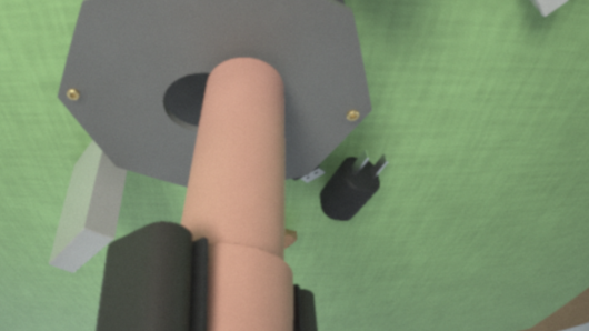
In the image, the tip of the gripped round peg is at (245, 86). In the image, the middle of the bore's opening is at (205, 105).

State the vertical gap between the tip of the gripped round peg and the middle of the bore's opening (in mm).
1.4 mm
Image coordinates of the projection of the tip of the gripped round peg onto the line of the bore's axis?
(205, 107)
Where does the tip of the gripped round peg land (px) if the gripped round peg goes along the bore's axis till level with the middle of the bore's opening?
(245, 84)
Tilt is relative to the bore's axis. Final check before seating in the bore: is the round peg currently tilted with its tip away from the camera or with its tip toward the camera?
It is tilted with its tip 4° away from the camera.
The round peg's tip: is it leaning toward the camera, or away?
away
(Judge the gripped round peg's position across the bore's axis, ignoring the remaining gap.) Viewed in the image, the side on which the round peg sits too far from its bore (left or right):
Right
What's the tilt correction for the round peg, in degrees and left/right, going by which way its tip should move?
4° left
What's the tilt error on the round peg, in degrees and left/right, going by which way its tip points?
4° right
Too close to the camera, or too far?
Too close.
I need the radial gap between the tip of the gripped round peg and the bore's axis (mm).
19.1 mm
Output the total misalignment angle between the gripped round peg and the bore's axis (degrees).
5°
